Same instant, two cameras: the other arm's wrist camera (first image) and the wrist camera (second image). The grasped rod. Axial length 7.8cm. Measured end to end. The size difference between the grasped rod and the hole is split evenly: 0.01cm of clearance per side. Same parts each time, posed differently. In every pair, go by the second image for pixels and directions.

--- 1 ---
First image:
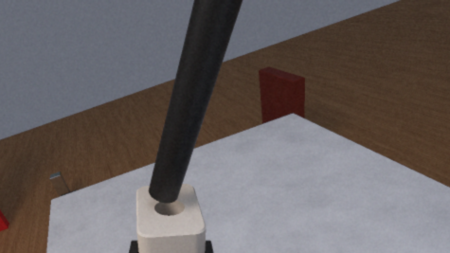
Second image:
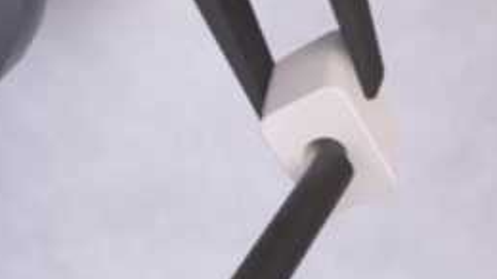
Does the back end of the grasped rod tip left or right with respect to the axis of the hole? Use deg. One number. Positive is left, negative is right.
17

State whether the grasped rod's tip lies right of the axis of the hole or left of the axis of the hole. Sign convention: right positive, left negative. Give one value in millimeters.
2
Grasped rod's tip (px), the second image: [332, 169]

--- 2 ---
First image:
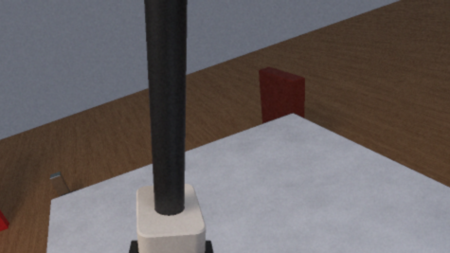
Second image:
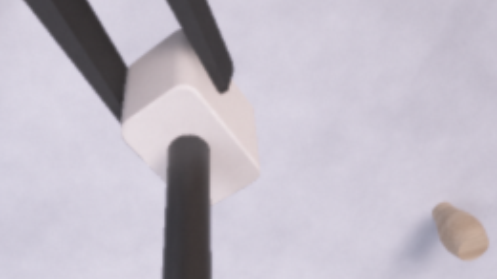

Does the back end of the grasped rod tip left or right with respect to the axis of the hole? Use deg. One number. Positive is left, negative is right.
0

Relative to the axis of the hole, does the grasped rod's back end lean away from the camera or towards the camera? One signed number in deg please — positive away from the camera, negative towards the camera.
0

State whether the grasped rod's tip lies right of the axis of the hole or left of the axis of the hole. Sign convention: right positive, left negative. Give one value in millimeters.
0
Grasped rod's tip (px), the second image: [188, 153]

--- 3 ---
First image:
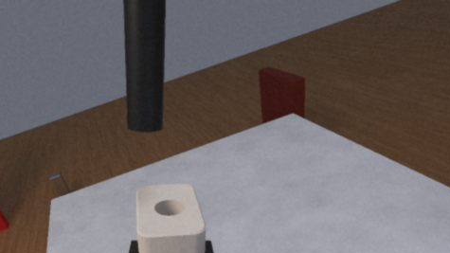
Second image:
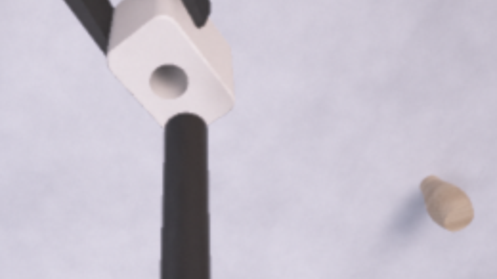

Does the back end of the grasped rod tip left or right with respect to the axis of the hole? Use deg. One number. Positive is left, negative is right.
0

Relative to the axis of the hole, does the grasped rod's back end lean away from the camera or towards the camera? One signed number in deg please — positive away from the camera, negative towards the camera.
6

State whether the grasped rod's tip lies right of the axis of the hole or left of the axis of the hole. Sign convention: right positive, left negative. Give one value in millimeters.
4
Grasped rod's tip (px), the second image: [185, 129]
